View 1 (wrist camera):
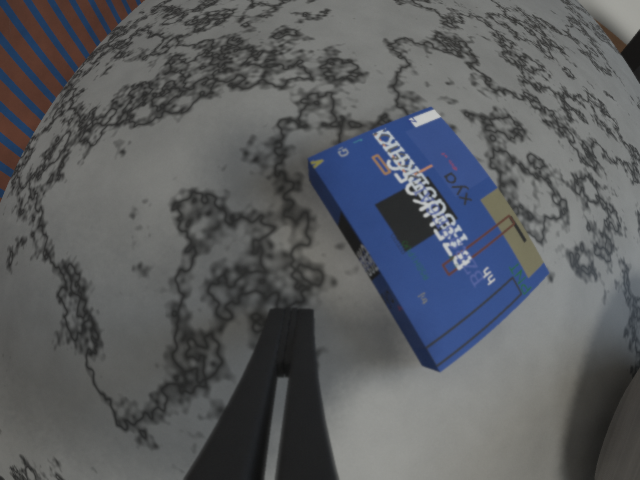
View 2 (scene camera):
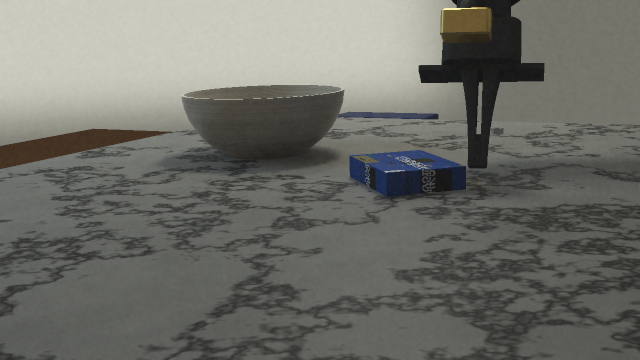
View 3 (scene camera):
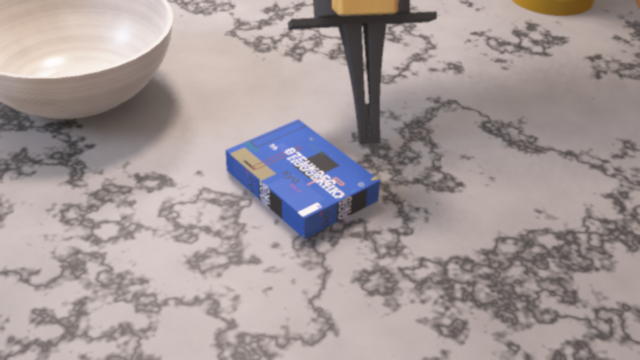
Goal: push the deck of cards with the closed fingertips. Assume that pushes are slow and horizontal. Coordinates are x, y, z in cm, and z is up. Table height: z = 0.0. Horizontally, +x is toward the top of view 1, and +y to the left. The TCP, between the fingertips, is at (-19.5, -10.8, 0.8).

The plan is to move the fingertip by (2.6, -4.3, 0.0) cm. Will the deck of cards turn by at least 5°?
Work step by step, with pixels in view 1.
The push goes from (292, 314) to (399, 249).
In view 1, it goes mostly right.
The center of mass is at (434, 224).
The push's line passes through the center of mass.
Pushing right, through the center of mass, slides it with almost no turn.
Answer: No.

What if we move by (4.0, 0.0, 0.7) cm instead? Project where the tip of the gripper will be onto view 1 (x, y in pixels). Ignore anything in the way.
(293, 210)

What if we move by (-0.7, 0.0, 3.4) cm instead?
(280, 335)
